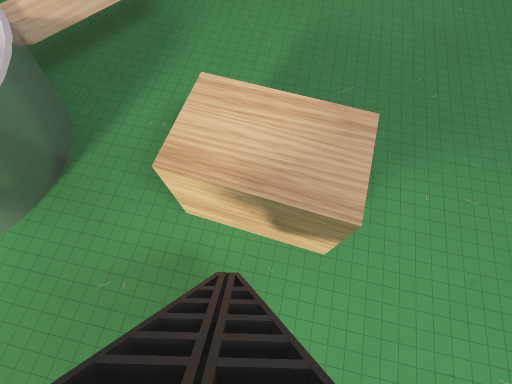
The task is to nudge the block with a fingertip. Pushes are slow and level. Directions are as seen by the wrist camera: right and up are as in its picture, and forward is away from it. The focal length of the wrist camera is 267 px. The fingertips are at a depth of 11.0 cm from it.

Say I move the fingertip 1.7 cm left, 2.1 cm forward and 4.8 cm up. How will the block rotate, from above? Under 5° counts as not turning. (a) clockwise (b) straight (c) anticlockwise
a

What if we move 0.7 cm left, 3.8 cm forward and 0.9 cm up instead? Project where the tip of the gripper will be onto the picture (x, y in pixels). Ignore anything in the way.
(223, 244)

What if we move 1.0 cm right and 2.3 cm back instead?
(251, 310)
